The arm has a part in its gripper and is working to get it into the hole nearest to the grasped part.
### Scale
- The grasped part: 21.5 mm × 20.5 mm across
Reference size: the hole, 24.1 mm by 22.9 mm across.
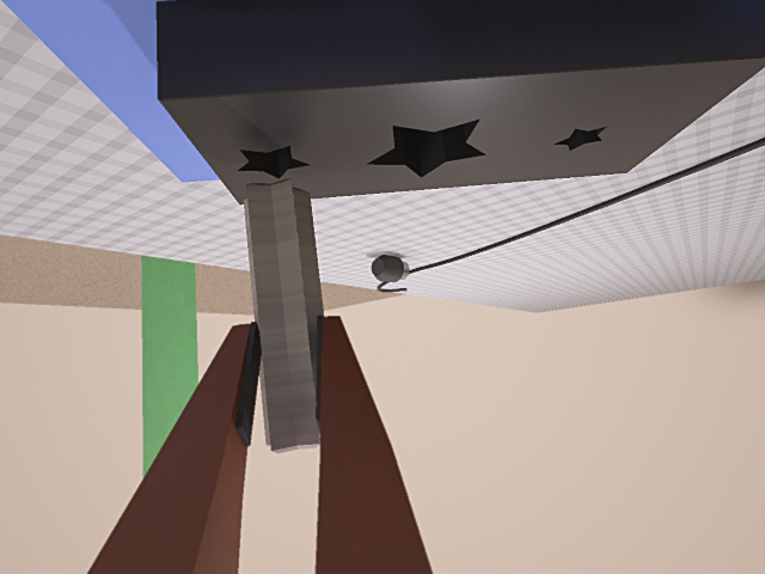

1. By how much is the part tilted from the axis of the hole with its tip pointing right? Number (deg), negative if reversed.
-2

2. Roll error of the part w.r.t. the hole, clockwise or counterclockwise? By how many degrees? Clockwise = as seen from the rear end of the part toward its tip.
0°

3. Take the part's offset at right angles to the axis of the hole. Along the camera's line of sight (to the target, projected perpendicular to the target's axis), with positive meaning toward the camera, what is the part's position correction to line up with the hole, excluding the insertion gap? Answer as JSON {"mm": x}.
{"mm": 2}

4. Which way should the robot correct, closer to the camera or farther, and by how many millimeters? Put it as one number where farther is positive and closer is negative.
-2 mm
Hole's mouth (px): (271, 162)
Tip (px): (274, 189)
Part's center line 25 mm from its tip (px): (282, 266)
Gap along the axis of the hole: 8 mm
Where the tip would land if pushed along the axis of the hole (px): (272, 165)
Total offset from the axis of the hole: 2 mm
